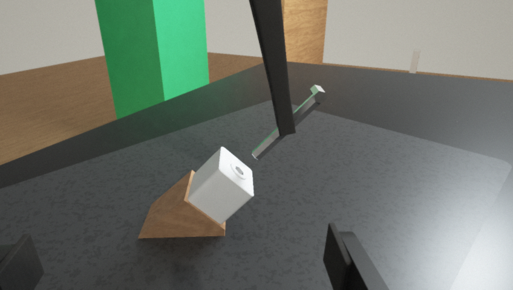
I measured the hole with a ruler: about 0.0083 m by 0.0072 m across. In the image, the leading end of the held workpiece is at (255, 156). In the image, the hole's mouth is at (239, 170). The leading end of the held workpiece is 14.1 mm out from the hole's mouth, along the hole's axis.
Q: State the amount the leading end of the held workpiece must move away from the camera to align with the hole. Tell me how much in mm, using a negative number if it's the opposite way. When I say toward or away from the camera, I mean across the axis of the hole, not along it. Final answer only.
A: -2
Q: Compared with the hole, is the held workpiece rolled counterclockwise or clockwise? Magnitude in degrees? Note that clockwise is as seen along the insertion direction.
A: Can't tell exactly from this view: somewhere between 20.0 deg clockwise and 19.0 deg counterclockwise. A closer look or another angle would help.
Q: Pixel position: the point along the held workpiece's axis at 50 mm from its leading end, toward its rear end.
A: (312, 102)
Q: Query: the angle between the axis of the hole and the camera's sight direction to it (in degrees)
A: 69.2 deg
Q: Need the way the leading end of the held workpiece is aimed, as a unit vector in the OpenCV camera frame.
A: [-0.70, 0.66, 0.28]
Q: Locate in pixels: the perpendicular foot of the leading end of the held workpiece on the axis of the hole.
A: (254, 156)
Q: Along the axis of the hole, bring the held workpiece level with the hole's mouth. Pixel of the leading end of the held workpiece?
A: (240, 170)
